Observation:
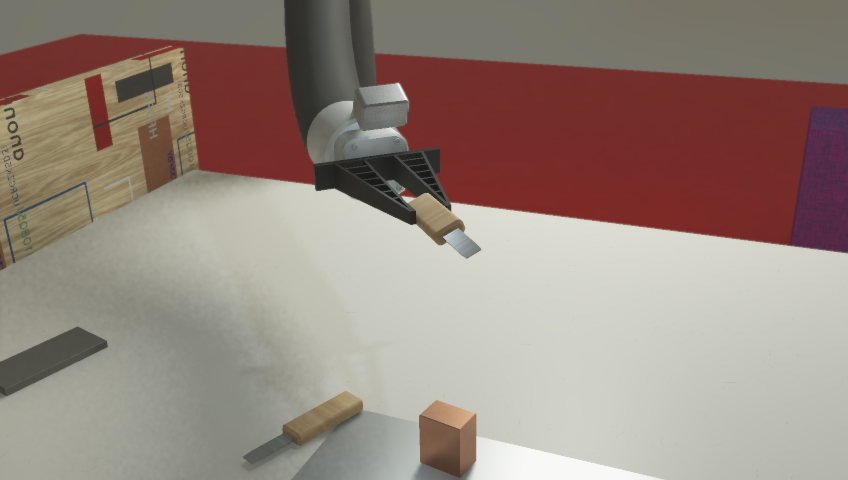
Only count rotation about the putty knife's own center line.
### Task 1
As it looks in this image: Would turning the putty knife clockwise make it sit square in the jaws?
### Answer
Yes
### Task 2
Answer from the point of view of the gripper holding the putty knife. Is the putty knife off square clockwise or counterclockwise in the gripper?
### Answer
Clockwise
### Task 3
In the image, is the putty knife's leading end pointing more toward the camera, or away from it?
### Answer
Toward
